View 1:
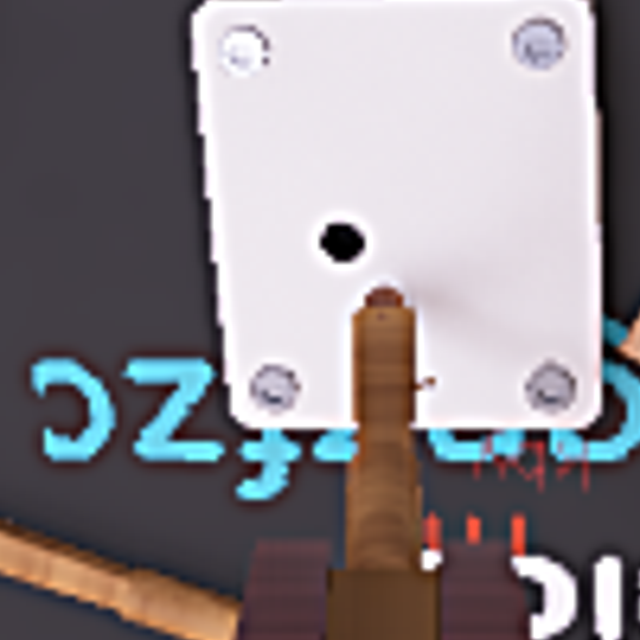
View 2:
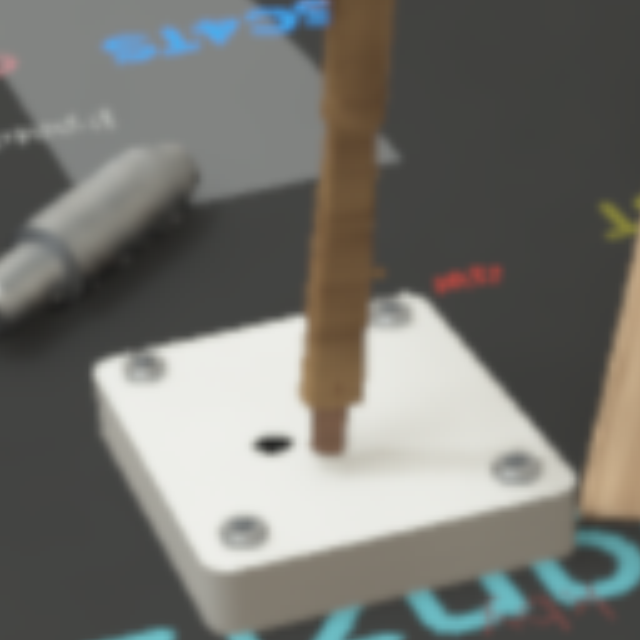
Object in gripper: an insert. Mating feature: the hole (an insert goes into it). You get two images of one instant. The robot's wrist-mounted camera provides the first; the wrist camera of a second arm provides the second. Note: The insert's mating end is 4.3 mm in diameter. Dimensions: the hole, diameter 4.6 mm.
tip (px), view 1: [383, 302]
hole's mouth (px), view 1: [342, 242]
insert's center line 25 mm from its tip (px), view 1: [383, 403]
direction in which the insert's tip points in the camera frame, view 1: [0.00, -0.41, 0.91]
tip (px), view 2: [327, 448]
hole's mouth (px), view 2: [273, 444]
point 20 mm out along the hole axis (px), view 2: [260, 288]
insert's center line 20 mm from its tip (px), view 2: [339, 286]
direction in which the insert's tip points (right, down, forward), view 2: [-0.03, 0.85, 0.53]
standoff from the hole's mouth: 2 mm
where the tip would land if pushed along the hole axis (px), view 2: [328, 462]
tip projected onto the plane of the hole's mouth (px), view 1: [386, 295]

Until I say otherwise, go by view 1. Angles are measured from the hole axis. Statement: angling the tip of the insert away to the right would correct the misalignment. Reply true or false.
true

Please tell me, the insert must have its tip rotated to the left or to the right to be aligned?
To the right.

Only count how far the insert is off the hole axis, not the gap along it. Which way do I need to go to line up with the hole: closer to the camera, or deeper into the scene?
Closer to the camera.

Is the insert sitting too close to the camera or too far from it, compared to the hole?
Too far

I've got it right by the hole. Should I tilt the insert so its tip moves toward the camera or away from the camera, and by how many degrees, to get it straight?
Tip toward the camera, 2.5°

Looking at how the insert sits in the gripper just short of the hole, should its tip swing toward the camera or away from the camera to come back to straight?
Its tip should swing 2.5° toward the camera.
